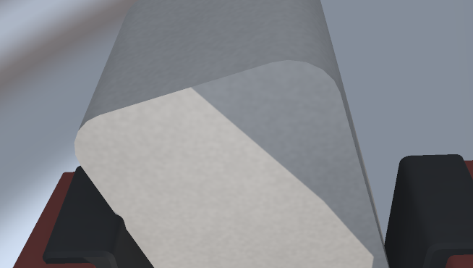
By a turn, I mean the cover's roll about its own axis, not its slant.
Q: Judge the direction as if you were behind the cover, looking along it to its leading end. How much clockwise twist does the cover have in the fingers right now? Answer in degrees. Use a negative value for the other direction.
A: -17
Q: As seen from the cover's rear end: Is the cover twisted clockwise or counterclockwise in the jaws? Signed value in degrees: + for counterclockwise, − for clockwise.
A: 17
